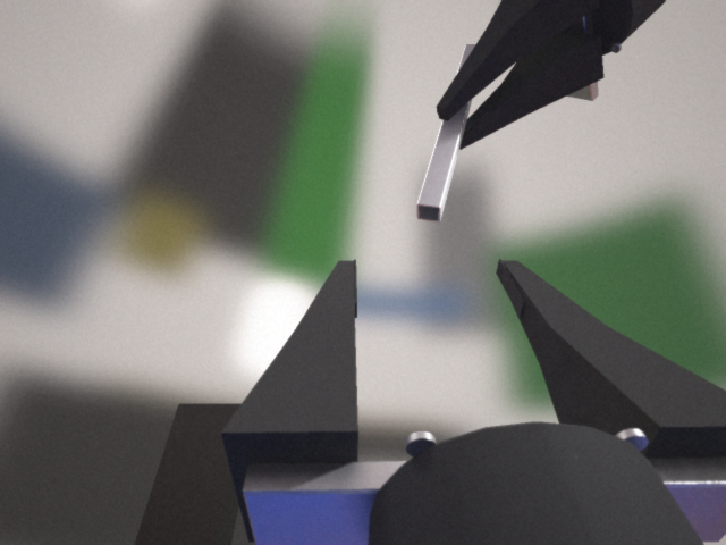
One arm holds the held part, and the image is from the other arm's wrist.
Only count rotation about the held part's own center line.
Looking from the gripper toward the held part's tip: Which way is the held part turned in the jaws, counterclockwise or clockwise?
counterclockwise

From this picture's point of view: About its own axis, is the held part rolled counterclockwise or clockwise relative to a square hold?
clockwise
